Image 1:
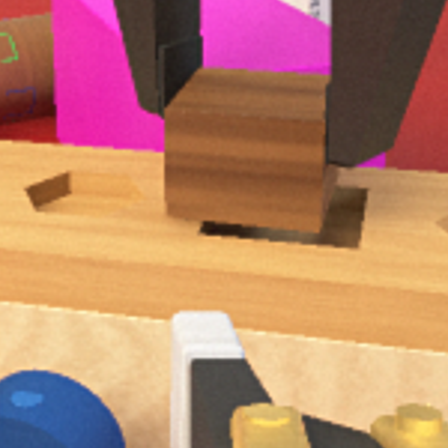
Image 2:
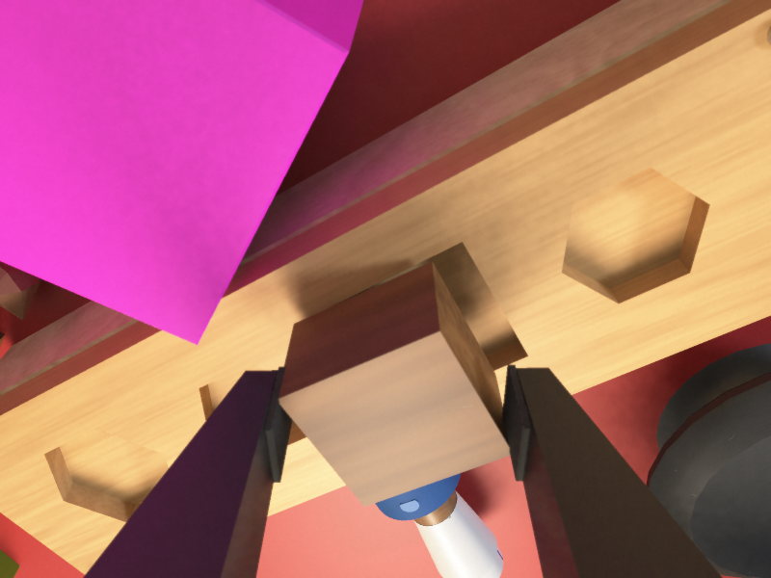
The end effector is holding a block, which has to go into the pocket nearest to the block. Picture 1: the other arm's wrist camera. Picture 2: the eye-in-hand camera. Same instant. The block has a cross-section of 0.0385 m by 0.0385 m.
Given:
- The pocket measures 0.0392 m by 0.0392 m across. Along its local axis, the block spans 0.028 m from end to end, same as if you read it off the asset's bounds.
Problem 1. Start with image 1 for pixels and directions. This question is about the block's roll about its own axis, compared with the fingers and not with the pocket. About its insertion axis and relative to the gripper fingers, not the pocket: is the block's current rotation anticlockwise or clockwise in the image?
anticlockwise
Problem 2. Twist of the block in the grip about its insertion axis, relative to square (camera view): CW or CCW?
CCW
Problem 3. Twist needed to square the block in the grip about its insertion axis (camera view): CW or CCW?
CW
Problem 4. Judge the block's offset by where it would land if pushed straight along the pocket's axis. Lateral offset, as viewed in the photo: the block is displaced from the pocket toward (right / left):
Left
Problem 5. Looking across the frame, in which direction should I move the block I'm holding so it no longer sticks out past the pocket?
To the right.
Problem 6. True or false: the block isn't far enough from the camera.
False
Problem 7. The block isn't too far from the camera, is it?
Yes, it is.
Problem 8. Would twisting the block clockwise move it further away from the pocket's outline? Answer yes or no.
Yes
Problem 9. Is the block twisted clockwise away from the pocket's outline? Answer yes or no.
Yes
